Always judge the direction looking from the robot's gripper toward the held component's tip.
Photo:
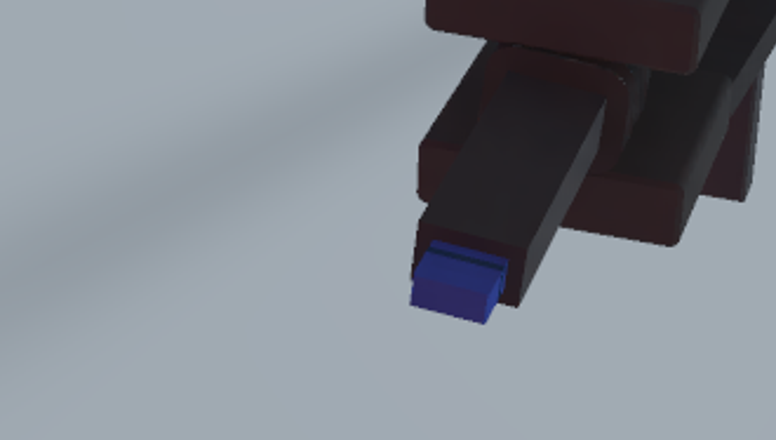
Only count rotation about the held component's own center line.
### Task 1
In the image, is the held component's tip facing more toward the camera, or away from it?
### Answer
toward
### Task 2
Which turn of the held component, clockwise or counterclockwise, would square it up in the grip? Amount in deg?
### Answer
5° clockwise
